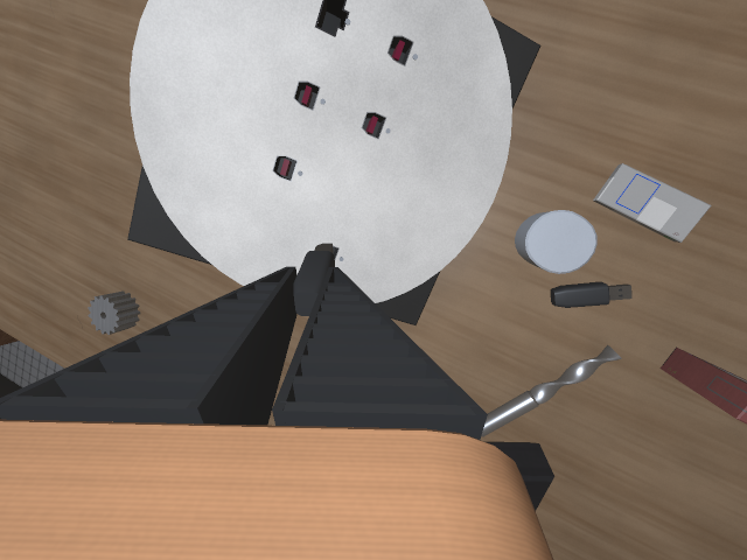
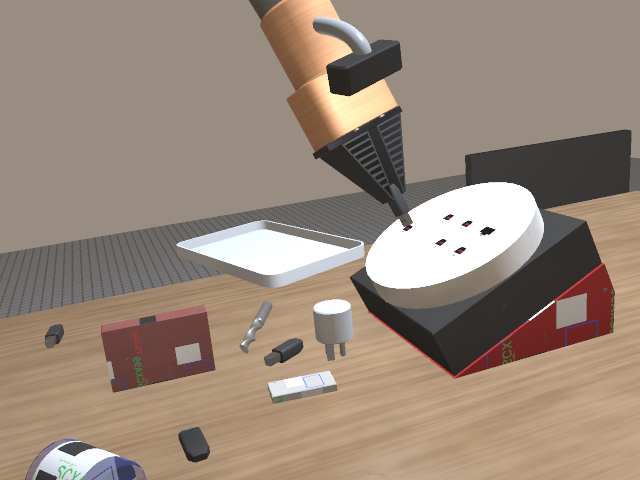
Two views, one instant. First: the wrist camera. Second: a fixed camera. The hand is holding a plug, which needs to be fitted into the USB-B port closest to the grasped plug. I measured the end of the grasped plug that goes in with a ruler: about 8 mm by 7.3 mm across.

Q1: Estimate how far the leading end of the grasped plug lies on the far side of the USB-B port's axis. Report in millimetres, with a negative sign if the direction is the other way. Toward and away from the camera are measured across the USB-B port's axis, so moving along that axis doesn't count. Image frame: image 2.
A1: -0.8

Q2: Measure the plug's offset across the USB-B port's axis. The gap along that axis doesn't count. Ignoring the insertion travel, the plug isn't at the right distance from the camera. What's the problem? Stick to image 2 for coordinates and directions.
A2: It's too close to the camera.
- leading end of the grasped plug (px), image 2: x=408, y=224
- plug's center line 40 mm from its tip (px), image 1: x=308, y=304
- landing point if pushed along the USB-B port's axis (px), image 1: x=324, y=249
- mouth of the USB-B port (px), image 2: x=407, y=228

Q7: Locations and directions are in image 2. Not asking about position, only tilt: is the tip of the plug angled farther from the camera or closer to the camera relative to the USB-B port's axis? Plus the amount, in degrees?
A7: closer, 16°

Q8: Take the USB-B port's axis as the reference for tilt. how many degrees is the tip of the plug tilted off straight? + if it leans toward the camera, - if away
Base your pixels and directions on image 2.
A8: +16°

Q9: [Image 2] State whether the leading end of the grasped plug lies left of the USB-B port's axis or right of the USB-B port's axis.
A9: right
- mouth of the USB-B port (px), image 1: x=327, y=254
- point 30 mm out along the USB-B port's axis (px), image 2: x=394, y=201
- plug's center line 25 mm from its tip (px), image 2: x=396, y=201

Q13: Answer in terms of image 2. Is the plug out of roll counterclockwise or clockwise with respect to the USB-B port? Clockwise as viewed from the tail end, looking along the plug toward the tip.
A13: counterclockwise
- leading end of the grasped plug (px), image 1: x=324, y=251
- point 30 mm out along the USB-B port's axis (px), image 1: x=329, y=273
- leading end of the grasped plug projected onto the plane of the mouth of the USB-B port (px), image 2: x=410, y=227

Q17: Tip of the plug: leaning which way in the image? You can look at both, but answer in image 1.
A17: Right

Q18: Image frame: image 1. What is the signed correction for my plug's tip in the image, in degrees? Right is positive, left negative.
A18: -9°
